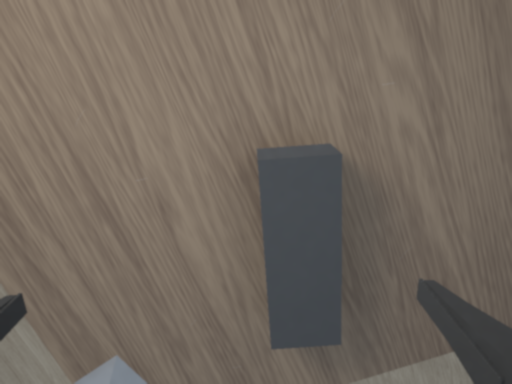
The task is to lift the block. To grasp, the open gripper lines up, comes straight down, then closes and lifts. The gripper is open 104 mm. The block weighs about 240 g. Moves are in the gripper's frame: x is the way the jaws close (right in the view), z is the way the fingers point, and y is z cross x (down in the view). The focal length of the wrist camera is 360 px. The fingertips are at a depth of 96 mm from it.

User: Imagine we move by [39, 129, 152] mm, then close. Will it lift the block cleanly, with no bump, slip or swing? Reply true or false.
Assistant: true

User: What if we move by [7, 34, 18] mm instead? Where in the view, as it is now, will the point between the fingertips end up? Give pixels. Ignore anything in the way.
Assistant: [251, 347]

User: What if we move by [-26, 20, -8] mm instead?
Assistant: [125, 382]

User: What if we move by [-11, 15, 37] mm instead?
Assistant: [201, 273]

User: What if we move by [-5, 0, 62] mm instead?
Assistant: [221, 211]
